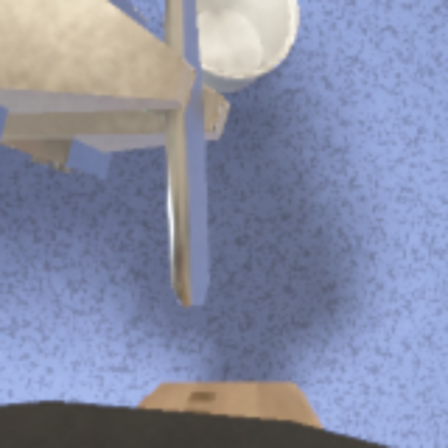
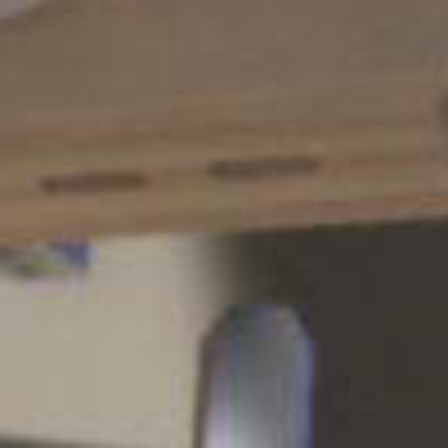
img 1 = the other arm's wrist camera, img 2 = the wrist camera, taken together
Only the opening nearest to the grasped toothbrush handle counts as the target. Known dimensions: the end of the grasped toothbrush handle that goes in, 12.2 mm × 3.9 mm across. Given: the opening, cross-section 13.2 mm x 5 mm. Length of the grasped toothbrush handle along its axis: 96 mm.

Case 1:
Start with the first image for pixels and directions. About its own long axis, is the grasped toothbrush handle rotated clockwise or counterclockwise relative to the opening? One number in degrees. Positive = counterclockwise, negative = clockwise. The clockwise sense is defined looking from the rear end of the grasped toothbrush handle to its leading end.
-15
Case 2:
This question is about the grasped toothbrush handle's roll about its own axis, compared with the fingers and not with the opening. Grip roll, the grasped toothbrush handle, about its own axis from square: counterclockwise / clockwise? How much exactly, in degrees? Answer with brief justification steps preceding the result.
Across its leading end, its midline runs from [185, 305] to [197, 305]
Square in the fingers, that would run from [185, 305] to [197, 305]
So it's rolled about 0°
Answer: 0°
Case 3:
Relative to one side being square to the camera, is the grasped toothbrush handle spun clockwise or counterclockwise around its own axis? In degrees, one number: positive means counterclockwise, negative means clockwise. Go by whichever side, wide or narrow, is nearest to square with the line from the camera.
-21
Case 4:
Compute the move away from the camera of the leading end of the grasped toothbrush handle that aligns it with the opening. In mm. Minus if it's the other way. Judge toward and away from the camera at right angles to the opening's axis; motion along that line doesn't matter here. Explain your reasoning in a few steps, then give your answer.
The first image: leading end at [191, 305], opening at [202, 396]
The second image: leading end at [257, 308], opening at [266, 168]
Let g be the gap along the axis, d the offset away from the first image's camera, and s the offset to the right in the first image
s ≈ -1.8 mm
In the first image it looks 16.4 mm out along the axis: 0.99 g + 0.15 d = 16.4
In the second image it looks -0.5 mm across the axis (right is positive): 0.92 d + 0.38 s = -0.5
Solving: g = 16.5 mm, d = 0.2 mm
Answer: -0.2
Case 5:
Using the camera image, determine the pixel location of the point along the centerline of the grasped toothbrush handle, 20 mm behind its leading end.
[187, 190]
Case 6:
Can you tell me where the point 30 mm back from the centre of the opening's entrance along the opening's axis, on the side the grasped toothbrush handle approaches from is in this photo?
[200, 229]
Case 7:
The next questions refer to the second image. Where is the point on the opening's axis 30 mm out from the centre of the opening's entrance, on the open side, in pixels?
[257, 434]
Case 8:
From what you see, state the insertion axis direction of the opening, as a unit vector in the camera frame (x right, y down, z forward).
[0.02, -0.99, 0.14]
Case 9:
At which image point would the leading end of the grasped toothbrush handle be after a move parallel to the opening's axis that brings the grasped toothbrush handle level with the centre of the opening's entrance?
[262, 161]
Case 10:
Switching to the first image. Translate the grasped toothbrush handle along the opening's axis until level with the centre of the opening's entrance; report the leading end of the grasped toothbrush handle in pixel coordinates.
[192, 396]
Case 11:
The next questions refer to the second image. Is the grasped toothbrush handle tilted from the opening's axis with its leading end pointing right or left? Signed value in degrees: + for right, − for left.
1
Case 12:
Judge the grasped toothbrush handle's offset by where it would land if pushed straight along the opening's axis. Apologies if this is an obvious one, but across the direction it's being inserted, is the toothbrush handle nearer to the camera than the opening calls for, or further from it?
nearer
